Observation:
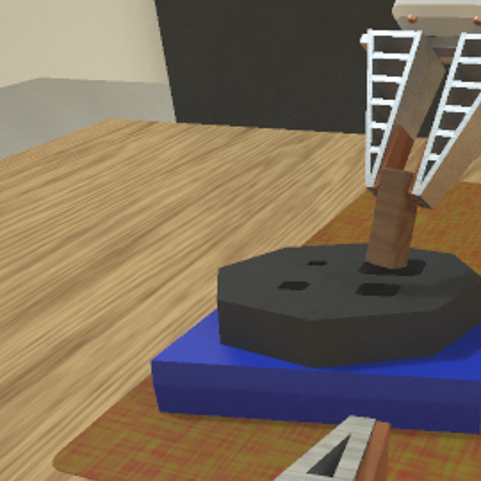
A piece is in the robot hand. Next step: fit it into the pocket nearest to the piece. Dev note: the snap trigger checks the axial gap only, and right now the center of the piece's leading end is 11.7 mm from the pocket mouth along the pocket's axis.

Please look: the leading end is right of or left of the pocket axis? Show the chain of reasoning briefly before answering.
Leading end at (385, 264), pocket at (378, 289)
Gap along the axis ≈ 11.7 mm
Pushed straight in, it lands at (386, 289)
Its miss has a component of 7.8 px right
Scale that way ≈ 2.21 px/mm
Offset = 7.8 / 2.21 = 3.5 mm
So: right
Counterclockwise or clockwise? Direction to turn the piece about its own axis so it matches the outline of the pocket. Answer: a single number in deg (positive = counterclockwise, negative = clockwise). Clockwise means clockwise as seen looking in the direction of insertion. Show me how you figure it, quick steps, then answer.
Across its leading end, its midline runs from (372, 260) to (399, 268)
Matched to the pocket, that would run from (370, 261) to (401, 268)
So it's rolled about 23° clockwise
So: 23
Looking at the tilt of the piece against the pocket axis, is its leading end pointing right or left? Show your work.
Leading end at (385, 264)
30 mm back along its center line: (397, 198)
If it were straight, that would be at (385, 198)
The difference has a component of 12.6 px right
At about 2.28 px/mm, that's 12.6 / 2.28 = 5.5 mm
Its back end leans asin(5.5 / 30) = 11° that way, so its leading end points left
So: left
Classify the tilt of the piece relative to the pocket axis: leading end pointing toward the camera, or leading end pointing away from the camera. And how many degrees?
toward, 5°
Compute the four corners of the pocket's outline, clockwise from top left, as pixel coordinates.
(362, 282), (401, 284), (395, 296), (353, 294)
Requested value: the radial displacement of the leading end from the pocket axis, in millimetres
3.5 mm
